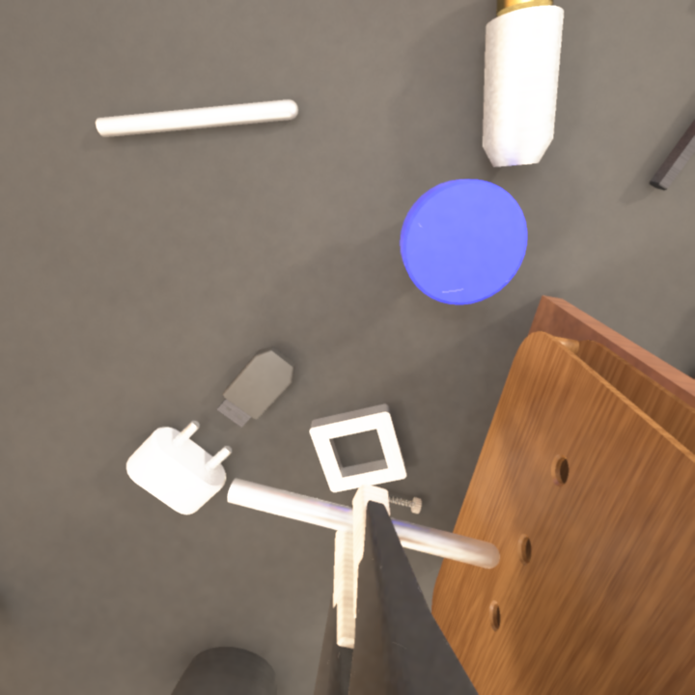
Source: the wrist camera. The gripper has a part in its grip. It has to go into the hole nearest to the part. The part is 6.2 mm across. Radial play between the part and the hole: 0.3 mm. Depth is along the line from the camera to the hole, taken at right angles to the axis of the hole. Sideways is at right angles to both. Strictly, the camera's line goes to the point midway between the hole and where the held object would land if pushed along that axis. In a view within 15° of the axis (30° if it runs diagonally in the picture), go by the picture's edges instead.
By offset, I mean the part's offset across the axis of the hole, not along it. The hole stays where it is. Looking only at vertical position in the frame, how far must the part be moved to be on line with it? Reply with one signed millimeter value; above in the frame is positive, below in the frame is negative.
+3 mm
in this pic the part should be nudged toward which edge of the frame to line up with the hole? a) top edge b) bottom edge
a
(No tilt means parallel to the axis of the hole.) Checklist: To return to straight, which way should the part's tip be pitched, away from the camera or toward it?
The tip should be pitched 2.3° away from the camera.
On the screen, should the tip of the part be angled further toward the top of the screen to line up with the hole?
Yes
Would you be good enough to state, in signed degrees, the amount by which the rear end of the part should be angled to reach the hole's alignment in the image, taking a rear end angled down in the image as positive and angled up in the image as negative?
+4.8°
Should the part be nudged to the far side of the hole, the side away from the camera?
Yes
